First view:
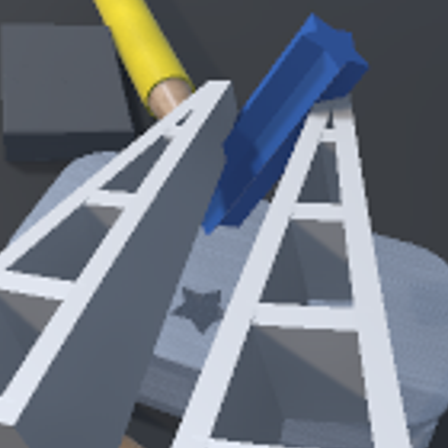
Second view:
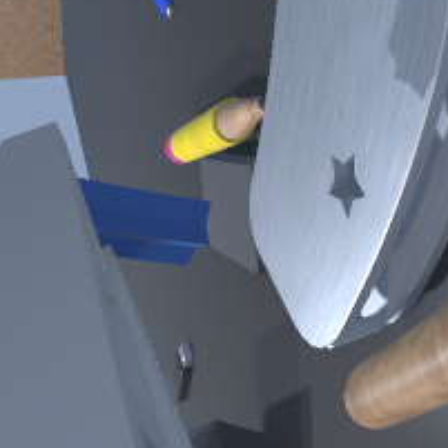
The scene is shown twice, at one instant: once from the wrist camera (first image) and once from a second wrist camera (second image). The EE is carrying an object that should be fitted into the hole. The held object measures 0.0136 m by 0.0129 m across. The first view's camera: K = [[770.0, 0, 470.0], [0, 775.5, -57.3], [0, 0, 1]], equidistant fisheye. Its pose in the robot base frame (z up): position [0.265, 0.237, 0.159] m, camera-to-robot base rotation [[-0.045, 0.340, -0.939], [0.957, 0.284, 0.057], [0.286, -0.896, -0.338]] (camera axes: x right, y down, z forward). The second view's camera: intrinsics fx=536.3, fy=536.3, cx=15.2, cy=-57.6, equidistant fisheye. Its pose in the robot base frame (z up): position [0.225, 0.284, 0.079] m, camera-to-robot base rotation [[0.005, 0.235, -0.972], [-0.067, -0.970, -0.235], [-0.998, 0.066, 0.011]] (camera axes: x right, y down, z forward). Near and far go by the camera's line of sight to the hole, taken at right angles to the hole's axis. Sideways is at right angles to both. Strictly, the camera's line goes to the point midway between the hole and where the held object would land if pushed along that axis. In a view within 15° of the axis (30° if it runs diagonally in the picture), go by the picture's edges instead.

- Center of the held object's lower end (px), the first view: (208, 209)
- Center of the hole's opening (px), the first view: (201, 308)
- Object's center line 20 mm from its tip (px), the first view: (255, 147)
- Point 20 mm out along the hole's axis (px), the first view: (208, 251)
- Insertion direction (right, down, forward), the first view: [-0.29, 0.90, 0.34]
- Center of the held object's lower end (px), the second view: (194, 229)
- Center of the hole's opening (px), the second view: (345, 183)
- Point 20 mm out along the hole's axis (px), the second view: (261, 204)
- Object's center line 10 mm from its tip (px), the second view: (147, 222)
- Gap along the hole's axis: 35.0 mm
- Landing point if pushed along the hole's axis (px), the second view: (351, 194)
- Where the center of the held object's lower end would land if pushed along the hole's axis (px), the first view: (195, 317)

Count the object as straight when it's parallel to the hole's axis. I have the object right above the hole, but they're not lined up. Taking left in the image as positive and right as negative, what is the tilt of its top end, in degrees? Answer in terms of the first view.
-21°

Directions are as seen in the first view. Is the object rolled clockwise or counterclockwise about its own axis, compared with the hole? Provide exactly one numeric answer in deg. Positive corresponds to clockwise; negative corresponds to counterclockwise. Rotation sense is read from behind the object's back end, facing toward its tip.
-2

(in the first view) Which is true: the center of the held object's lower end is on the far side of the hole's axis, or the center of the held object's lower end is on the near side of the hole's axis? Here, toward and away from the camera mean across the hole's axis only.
Near side

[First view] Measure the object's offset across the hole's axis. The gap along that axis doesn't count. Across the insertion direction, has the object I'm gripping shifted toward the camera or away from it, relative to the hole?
It has shifted toward the camera.

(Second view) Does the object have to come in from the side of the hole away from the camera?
No

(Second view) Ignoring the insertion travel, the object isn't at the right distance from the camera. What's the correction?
Move it farther from the camera.
